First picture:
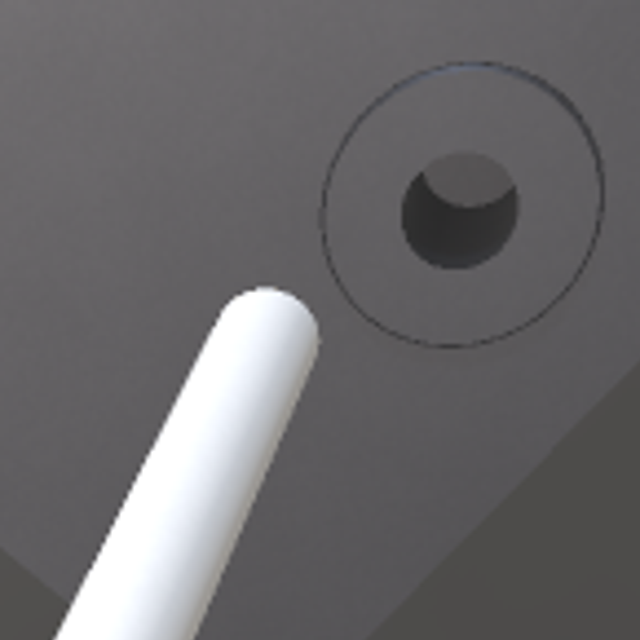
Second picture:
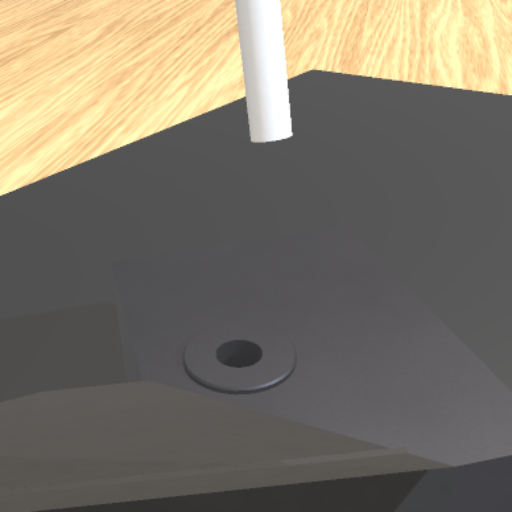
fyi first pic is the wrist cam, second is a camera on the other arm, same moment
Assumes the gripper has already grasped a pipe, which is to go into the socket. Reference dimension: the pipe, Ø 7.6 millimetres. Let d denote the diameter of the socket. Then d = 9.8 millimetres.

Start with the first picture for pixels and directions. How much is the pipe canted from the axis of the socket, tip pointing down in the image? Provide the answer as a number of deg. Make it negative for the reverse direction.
-11
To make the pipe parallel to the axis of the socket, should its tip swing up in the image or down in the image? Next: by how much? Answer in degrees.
down, 11 degrees
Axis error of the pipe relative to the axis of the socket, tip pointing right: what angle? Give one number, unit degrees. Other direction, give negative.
4
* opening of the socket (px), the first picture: (459, 211)
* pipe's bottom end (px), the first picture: (266, 339)
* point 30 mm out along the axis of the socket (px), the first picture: (436, 301)
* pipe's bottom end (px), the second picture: (271, 137)
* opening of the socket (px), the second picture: (239, 353)
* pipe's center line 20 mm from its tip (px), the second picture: (259, 21)
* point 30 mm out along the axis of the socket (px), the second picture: (235, 221)
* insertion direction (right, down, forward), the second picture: [0.08, 0.84, 0.54]
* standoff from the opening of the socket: 42.6 mm
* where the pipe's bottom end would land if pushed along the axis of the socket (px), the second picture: (270, 328)
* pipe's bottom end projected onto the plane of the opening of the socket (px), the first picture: (326, 207)
